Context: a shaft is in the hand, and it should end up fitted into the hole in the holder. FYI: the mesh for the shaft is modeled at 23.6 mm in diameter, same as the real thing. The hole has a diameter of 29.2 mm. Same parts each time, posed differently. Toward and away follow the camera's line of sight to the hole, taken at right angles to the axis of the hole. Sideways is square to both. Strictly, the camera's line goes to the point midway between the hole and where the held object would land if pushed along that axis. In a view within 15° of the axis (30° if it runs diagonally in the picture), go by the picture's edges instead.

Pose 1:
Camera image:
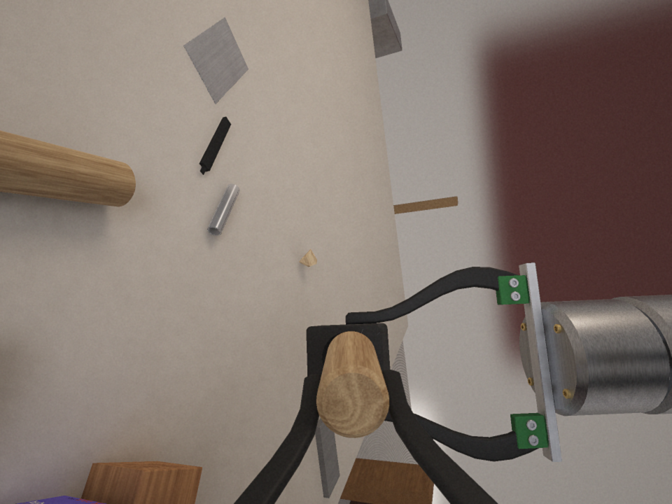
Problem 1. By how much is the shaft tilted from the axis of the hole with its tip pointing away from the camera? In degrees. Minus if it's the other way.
+13
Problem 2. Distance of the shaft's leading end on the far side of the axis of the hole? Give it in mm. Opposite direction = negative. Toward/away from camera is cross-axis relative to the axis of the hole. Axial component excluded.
-11.2
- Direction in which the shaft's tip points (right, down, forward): [0.03, 0.02, 1.00]

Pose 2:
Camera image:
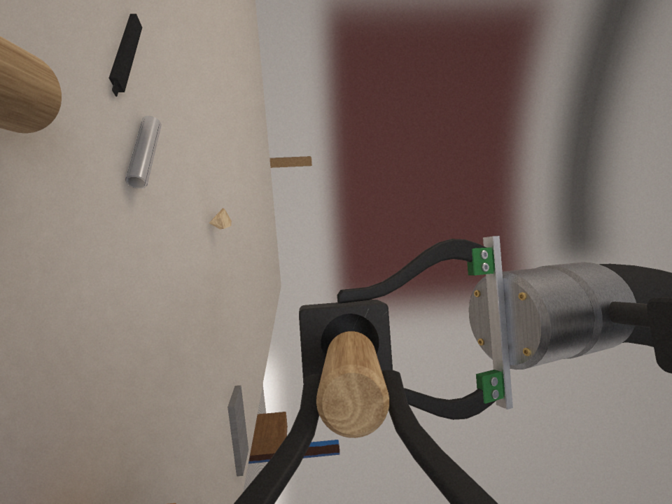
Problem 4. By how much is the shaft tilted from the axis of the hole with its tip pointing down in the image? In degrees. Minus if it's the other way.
0
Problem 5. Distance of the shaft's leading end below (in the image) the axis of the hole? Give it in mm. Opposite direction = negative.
+5.2
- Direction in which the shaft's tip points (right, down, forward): [0.03, 0.02, 1.00]

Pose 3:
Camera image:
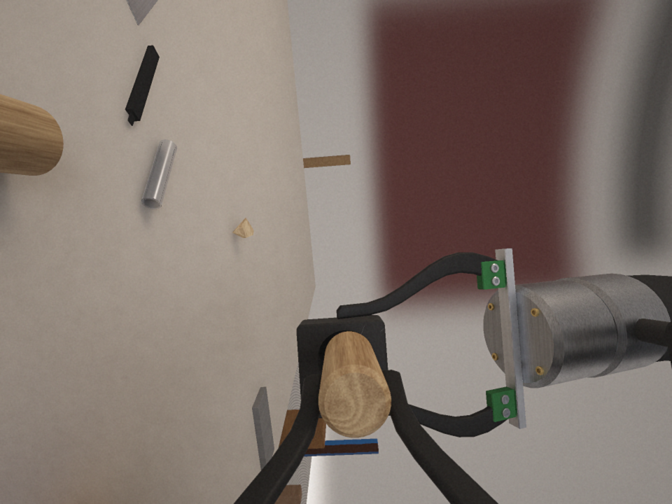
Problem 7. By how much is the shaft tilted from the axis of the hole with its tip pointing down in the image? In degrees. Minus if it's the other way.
0
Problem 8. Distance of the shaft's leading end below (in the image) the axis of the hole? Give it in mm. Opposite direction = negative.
-3.6
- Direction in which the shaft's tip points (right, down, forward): [0.00, 0.02, 1.00]

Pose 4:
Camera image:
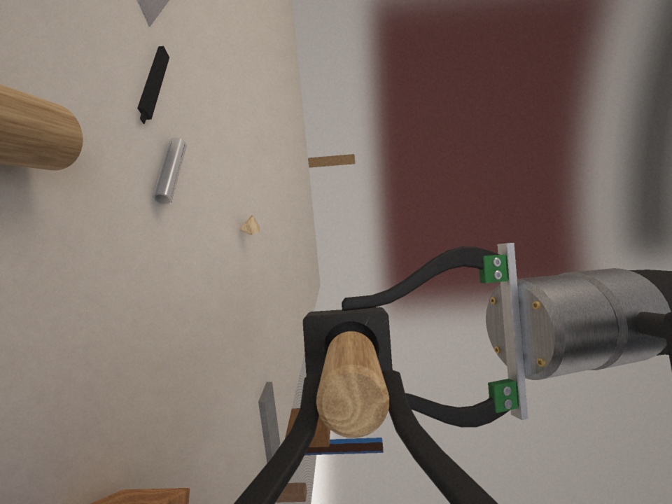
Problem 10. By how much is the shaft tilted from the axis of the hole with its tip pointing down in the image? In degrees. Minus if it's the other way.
0
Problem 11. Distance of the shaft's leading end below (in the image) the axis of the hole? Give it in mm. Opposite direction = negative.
0.0
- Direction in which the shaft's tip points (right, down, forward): [0.03, 0.02, 1.00]

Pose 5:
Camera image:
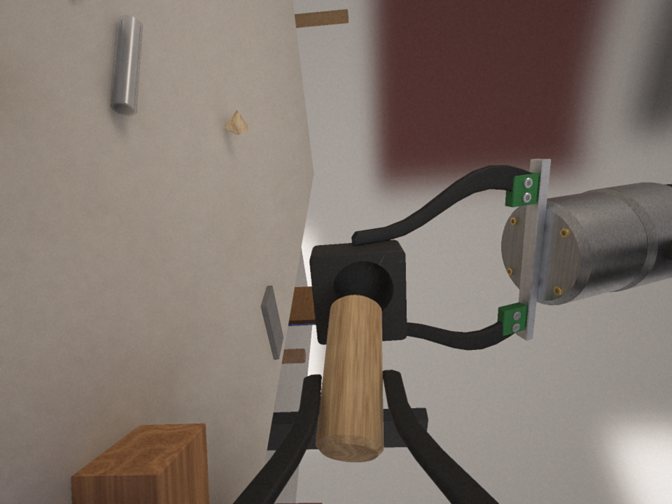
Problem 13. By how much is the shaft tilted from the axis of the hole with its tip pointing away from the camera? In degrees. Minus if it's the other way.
-27
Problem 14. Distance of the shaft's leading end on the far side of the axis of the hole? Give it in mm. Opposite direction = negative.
+5.4
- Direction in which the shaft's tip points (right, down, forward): [0.08, -0.71, 0.70]

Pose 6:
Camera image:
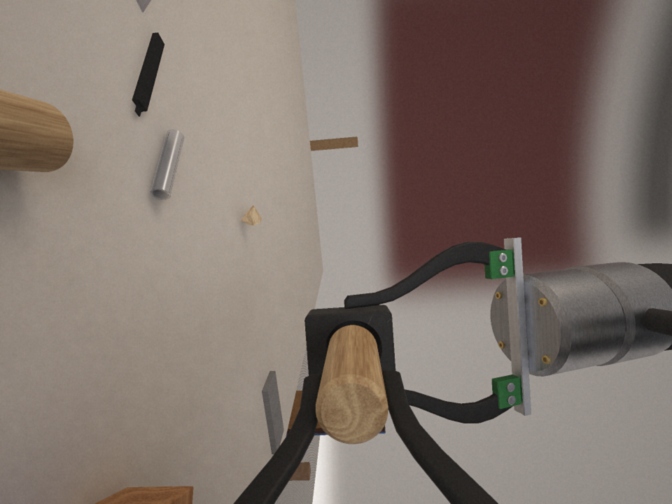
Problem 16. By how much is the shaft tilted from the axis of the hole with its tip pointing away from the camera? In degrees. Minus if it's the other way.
-3
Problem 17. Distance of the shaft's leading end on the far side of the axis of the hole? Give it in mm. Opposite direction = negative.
-2.9
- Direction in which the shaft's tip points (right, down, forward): [0.05, -0.08, 1.00]

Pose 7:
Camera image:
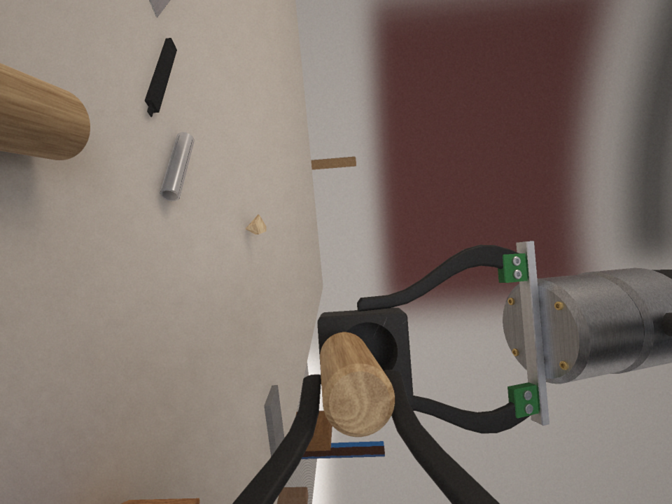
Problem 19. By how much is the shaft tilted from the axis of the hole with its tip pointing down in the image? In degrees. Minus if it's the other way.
0
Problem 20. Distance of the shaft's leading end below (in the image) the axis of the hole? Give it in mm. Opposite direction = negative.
+1.4
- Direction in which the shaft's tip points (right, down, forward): [-0.06, 0.03, 1.00]
